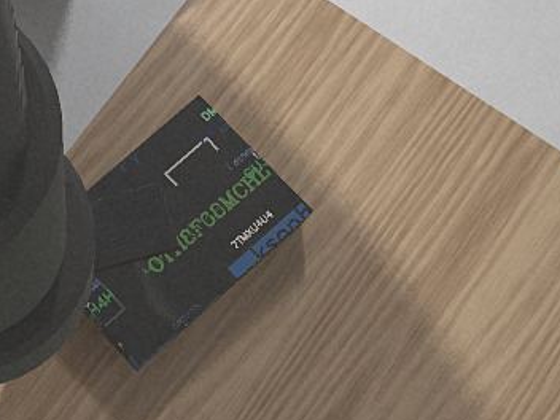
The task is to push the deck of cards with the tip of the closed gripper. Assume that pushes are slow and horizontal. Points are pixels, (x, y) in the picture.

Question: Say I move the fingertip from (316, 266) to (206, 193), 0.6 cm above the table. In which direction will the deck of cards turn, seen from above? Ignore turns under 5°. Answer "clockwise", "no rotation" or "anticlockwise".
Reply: anticlockwise

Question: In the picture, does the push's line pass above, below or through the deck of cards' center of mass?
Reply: Above it

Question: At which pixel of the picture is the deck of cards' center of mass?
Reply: (168, 232)

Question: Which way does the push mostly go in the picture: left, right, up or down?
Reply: left
